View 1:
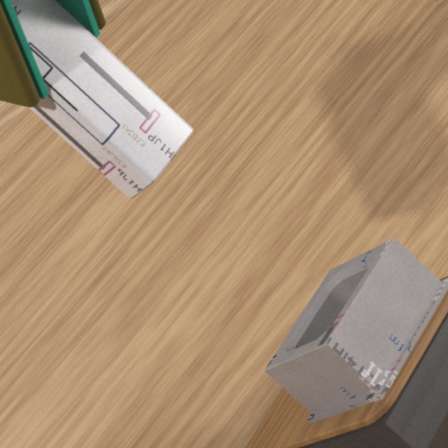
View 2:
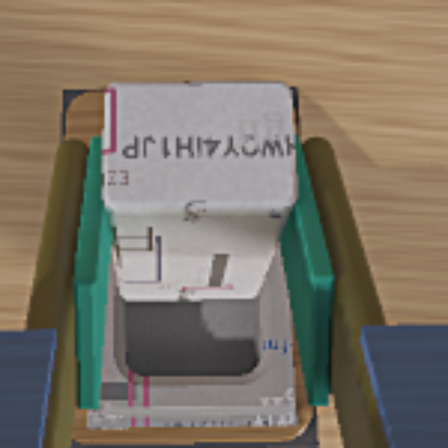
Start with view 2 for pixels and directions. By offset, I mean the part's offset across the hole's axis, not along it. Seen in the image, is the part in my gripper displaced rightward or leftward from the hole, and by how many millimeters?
Leftward, 1.8 mm
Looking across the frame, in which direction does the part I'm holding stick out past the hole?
To the left.
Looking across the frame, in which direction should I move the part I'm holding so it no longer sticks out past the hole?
To the right.
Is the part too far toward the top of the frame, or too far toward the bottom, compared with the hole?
Too far toward the top
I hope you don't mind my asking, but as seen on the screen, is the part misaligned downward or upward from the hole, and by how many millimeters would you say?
Upward, 2.0 mm
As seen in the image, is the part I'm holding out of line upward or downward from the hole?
upward
